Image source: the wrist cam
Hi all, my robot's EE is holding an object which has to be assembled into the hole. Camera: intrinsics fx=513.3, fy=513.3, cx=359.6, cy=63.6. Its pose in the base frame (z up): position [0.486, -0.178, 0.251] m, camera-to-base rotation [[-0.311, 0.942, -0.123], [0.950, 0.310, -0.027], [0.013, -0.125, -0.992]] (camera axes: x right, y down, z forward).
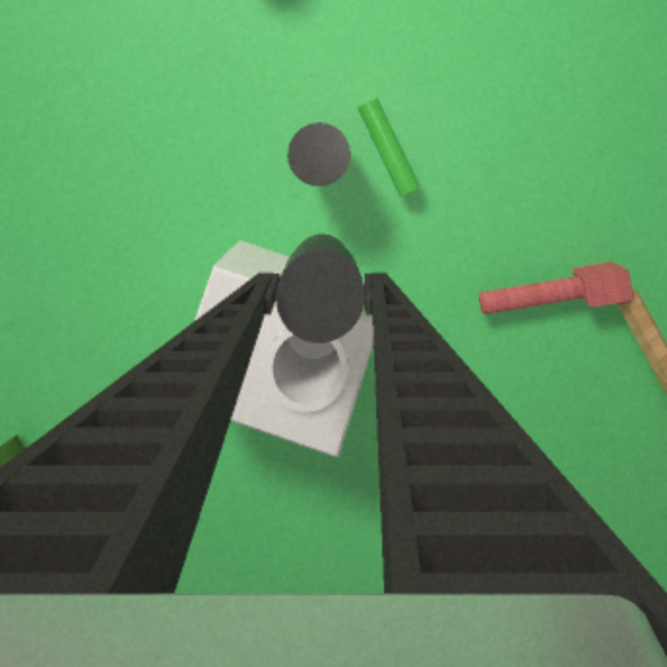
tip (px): (321, 262)
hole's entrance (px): (306, 367)
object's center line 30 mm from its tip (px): (320, 288)
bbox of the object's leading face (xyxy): [293, 233, 348, 290]
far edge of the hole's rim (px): (298, 403)
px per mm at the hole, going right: 2.7
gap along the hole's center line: 9.0 mm
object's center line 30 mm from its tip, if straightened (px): (315, 287)
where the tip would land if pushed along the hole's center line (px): (322, 256)
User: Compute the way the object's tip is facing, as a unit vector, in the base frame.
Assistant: [0.01, -0.06, -1.00]
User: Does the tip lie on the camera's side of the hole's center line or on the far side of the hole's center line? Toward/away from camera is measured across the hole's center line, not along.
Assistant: camera's side
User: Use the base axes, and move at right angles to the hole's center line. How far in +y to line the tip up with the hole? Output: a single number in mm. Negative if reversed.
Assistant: 6.9
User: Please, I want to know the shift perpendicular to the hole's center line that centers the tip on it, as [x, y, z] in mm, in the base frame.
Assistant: [39.4, 6.9, 0.0]
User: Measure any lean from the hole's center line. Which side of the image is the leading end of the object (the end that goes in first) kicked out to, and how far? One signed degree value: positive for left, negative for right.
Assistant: 3.3°
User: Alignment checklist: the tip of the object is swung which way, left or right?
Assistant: left
